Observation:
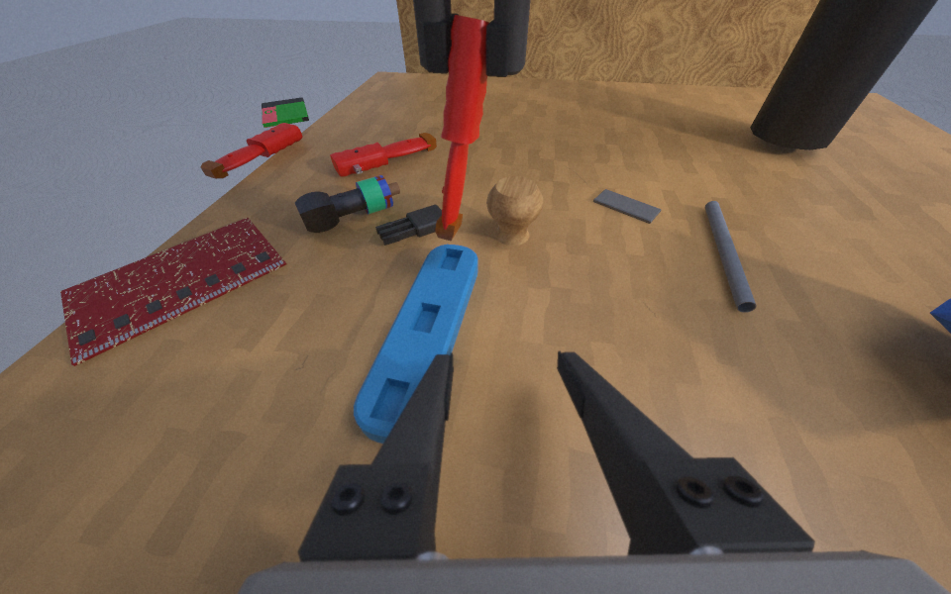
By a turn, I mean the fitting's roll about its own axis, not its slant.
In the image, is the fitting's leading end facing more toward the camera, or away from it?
Away
